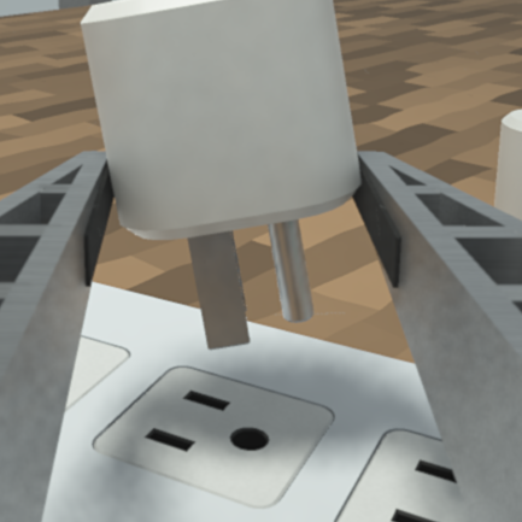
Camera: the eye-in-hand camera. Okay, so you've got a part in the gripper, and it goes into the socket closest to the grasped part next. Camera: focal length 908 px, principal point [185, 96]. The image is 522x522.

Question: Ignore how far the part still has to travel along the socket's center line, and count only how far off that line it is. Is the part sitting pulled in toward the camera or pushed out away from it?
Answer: Pulled in toward the camera, 3 mm.

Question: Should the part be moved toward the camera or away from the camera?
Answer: away from the camera

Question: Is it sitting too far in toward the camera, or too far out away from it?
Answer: Too far in toward the camera

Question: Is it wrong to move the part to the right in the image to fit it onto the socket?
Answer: Yes

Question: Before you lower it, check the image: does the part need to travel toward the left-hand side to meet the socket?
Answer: Yes

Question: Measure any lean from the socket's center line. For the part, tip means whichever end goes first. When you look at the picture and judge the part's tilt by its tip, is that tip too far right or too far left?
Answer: The tip is too far right.

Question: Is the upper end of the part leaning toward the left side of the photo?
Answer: Yes

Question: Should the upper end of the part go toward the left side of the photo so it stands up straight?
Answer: No

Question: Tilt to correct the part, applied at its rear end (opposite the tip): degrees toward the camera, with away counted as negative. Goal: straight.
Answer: 6°

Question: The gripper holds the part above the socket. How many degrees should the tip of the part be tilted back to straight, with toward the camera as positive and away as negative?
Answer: -6°

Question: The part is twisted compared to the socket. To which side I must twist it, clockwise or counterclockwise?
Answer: Clockwise

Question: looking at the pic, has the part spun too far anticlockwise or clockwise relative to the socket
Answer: anticlockwise

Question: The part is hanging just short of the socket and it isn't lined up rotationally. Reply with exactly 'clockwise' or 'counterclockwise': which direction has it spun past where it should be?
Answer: counterclockwise
